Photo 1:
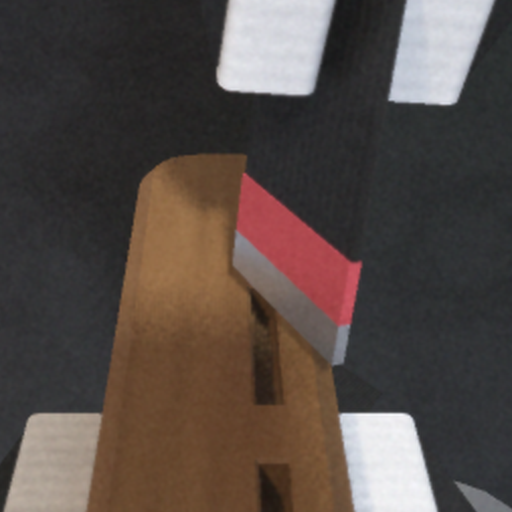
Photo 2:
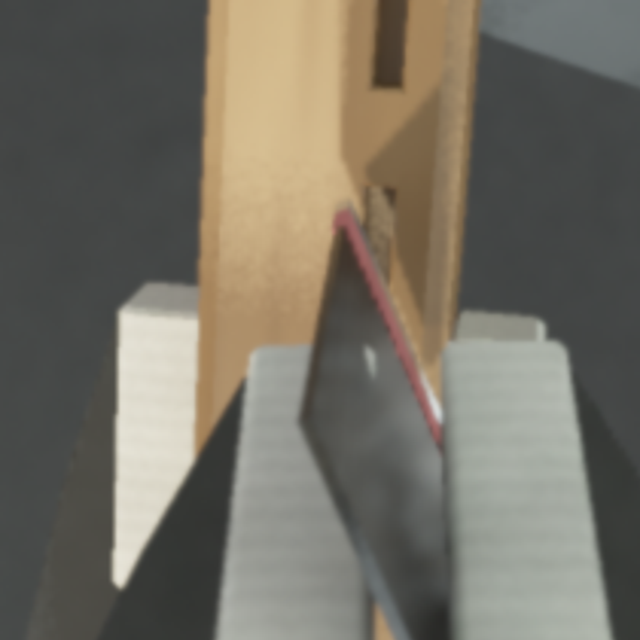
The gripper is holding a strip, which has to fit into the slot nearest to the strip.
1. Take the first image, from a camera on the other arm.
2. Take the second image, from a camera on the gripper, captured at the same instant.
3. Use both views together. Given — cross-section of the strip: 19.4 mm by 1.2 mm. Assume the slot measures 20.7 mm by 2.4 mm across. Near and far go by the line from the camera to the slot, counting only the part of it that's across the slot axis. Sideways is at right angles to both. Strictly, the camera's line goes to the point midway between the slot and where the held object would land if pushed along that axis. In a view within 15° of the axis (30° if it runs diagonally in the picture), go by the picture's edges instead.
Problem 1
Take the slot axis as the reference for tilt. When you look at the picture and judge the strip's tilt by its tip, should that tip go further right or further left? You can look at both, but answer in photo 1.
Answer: The tip should go further right.

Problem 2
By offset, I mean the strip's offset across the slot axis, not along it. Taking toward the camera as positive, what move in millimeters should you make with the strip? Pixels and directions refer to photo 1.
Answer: 1.1 mm

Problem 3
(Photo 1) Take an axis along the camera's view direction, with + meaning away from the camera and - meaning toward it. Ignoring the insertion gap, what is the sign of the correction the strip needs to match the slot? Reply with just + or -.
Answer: -

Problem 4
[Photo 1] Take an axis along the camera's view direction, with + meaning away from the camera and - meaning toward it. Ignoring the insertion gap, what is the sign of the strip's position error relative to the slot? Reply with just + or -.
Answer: +

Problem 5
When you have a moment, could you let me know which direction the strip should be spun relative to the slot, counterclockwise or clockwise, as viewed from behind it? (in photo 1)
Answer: Clockwise

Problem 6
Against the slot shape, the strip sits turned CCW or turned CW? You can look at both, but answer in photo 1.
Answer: CCW

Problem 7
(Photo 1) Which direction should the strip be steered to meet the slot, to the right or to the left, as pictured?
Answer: It should be steered to the left.

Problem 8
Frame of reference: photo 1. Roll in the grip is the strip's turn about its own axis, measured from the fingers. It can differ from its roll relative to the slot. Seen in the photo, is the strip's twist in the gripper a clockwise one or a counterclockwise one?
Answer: It's a counterclockwise twist.

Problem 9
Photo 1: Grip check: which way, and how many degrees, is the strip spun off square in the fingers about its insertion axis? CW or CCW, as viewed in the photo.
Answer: CCW 21.0°

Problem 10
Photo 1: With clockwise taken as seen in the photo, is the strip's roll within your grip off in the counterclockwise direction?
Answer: Yes
